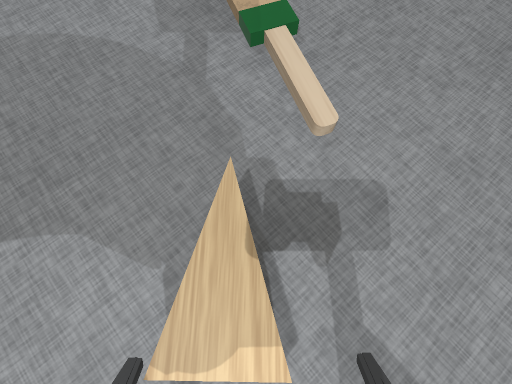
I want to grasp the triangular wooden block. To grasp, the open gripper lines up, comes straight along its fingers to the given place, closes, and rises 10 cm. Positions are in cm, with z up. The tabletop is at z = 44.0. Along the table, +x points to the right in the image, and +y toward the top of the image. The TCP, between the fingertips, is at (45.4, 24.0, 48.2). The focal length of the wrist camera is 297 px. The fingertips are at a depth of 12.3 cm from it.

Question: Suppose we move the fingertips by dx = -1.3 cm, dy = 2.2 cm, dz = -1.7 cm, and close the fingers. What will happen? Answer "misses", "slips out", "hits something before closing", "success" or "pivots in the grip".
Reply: success
